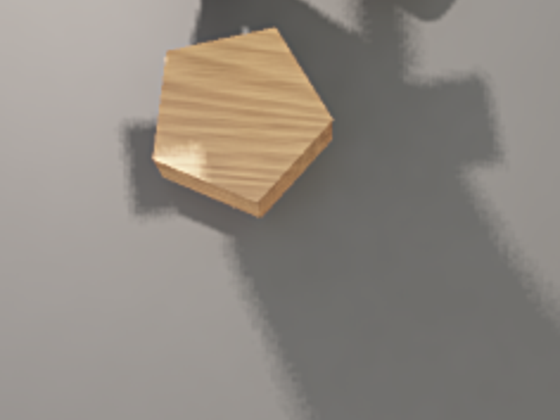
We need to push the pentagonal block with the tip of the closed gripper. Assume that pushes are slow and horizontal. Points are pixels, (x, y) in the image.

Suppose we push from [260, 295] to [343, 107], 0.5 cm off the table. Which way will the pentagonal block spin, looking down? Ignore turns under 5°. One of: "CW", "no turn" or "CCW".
CCW
